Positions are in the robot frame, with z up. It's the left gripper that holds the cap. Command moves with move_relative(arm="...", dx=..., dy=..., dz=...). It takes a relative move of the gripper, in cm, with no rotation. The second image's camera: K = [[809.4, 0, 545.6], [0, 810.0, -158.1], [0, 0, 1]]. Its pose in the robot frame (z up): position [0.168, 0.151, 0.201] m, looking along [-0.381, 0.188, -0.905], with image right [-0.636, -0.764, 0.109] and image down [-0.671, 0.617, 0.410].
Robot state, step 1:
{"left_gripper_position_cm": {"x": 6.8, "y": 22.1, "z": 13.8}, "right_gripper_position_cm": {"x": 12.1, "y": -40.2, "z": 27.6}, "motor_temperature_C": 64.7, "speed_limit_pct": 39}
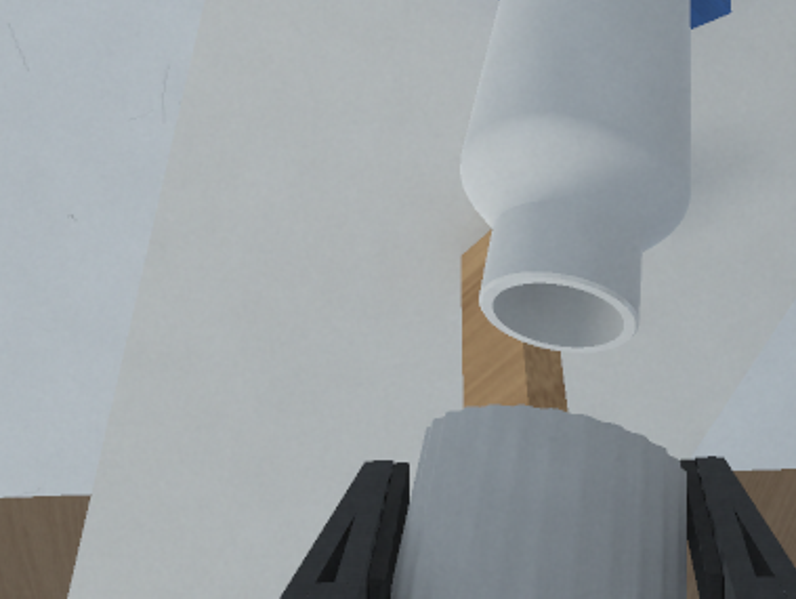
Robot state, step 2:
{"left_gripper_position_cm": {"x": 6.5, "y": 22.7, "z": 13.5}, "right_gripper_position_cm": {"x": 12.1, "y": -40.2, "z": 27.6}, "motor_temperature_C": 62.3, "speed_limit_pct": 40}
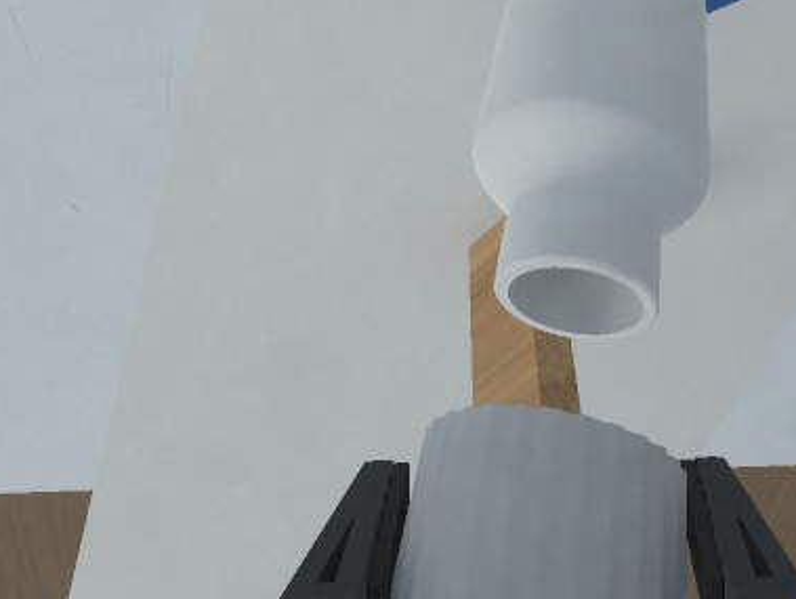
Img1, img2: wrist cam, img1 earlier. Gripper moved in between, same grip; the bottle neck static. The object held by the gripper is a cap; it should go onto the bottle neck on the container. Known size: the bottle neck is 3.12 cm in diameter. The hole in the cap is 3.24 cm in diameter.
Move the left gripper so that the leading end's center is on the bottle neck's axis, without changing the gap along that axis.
move_relative(arm="left", dx=-1.8, dy=1.4, dz=-0.5)
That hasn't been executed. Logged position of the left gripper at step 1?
{"x": 6.8, "y": 22.1, "z": 13.8}
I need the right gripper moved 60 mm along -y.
move_relative(arm="right", dx=0.0, dy=-6.0, dz=0.0)
